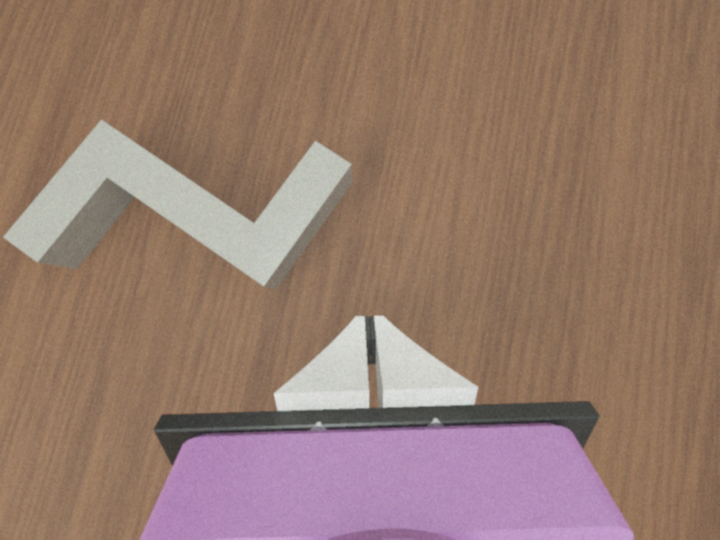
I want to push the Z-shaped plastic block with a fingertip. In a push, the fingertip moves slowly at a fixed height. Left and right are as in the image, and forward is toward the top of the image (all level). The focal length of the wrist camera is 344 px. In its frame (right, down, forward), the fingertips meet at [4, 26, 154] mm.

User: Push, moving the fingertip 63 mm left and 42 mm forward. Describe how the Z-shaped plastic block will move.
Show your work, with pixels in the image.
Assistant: The push goes from [369, 328] to [233, 236].
In the image, it goes mostly left.
The center of mass is at [191, 207].
The push's line passes through the center of mass.
Pushing left, through the center of mass, slides it with almost no turn.
Answer: It slides along with almost no turn.
